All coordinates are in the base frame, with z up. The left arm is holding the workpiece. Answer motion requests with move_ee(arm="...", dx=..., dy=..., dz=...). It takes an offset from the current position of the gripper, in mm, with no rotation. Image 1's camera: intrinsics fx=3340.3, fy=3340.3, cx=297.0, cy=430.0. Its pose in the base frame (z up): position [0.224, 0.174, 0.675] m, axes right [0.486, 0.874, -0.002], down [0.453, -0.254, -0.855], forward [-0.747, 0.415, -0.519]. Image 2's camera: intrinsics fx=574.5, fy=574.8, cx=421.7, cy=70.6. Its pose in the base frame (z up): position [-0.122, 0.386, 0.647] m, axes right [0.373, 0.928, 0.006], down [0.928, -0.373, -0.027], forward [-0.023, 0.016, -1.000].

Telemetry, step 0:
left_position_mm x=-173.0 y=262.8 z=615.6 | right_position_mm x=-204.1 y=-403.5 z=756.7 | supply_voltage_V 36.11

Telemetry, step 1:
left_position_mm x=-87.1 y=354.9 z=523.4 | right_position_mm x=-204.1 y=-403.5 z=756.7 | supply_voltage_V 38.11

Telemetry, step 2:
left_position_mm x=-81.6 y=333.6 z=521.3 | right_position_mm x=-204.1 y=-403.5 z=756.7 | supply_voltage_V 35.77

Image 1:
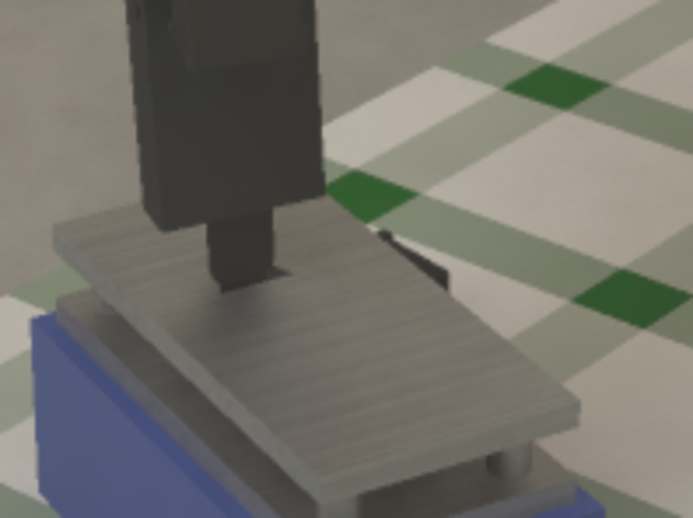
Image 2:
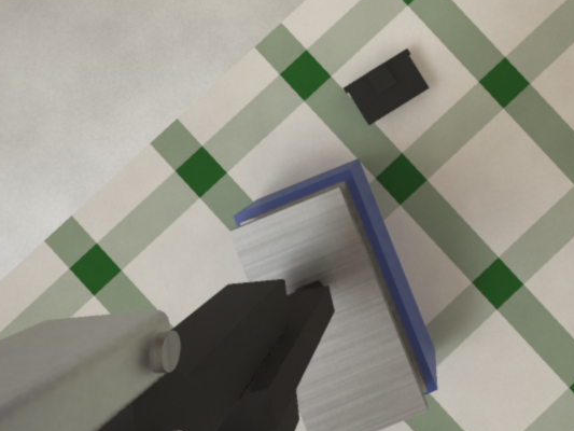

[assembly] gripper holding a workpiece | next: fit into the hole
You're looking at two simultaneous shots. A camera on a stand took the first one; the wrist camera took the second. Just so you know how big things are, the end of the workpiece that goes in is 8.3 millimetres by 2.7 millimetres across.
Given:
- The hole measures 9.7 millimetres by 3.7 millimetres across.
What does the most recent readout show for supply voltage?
35.77 V
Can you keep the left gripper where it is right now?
move_ee(arm="left", dx=0.0, dy=0.0, dz=0.0)
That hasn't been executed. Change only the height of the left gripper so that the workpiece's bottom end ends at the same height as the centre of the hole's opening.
move_ee(arm="left", dx=0.0, dy=0.0, dz=-0.3)
